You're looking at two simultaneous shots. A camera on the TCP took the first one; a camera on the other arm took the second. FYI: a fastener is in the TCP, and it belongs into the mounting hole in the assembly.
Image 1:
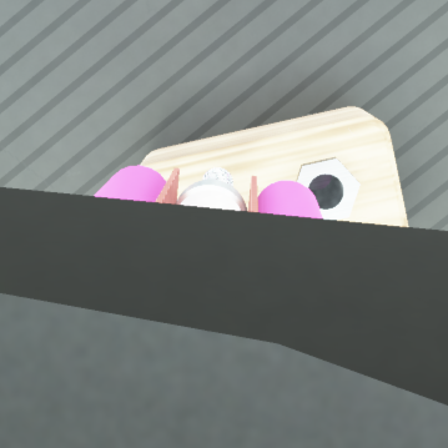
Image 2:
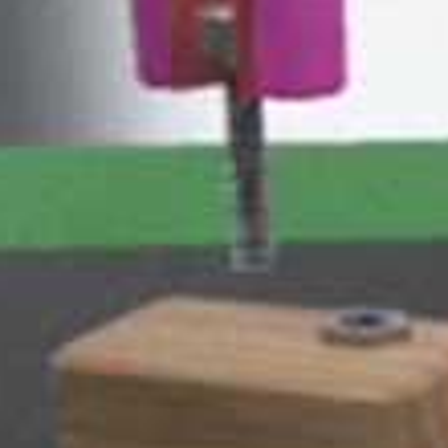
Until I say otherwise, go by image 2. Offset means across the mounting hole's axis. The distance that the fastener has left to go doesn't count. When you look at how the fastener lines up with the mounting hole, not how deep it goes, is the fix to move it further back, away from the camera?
No
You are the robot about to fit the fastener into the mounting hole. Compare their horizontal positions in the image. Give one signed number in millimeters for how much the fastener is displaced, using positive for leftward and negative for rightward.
+19.6 mm
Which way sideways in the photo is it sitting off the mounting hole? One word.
left
